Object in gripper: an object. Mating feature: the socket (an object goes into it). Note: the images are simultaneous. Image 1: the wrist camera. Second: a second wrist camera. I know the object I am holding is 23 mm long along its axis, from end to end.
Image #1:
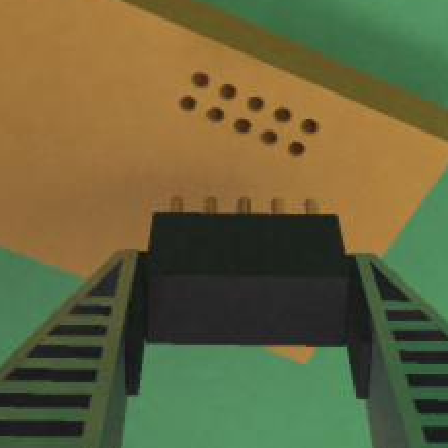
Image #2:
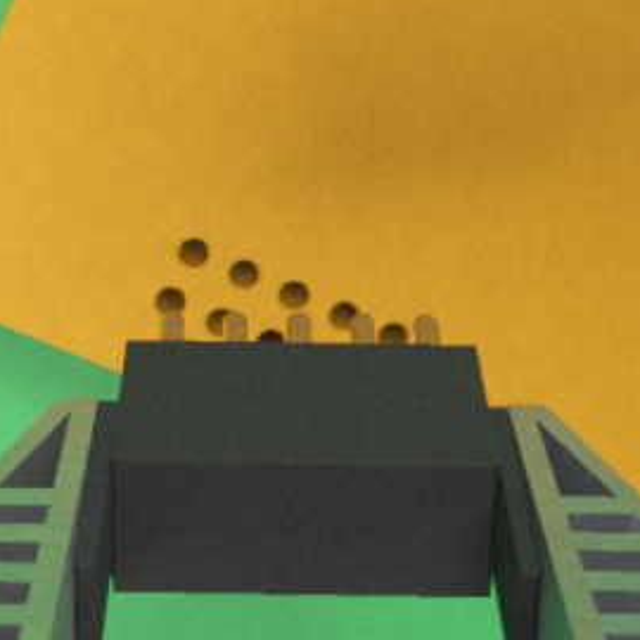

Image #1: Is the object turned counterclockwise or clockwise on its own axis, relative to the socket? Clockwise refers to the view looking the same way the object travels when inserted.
counterclockwise
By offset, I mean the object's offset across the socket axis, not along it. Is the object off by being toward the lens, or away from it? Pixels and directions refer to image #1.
Away from the lens, 5 mm.
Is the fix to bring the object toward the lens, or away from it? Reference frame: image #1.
Toward the lens, 5 mm.
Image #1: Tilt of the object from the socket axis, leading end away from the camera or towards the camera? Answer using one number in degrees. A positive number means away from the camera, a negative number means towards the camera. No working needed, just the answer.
8.8
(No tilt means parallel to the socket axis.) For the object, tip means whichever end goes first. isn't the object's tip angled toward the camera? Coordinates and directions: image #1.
no
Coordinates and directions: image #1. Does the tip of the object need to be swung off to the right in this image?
Yes.
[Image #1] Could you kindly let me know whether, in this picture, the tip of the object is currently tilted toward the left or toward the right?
The tip is tilted toward the left.
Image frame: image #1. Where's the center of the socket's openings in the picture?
(248, 115)
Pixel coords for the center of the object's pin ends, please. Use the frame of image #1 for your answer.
(243, 217)
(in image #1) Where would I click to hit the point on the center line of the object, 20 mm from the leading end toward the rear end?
(246, 297)
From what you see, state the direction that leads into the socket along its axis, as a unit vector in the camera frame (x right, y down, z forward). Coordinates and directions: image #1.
[0.07, -0.45, 0.89]
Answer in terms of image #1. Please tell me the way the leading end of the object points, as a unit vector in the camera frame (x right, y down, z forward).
[0.00, -0.31, 0.95]
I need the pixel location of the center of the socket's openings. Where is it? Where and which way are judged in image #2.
(283, 320)
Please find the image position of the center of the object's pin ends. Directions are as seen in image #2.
(298, 350)
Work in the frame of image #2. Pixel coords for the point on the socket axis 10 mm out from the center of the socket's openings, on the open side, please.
(291, 365)
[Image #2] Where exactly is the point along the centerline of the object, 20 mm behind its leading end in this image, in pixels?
(302, 503)
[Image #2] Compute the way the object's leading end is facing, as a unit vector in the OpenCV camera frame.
[0.00, -0.31, 0.95]
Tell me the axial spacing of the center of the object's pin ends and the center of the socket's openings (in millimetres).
20 mm
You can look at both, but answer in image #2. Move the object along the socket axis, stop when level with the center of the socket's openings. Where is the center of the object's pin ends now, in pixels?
(281, 264)
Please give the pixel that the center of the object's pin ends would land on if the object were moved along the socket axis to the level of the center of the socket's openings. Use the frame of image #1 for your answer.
(249, 142)
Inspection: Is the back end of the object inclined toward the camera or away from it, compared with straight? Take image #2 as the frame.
The back end is inclined 7.9° away from the camera.
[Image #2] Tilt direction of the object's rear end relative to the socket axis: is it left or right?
left
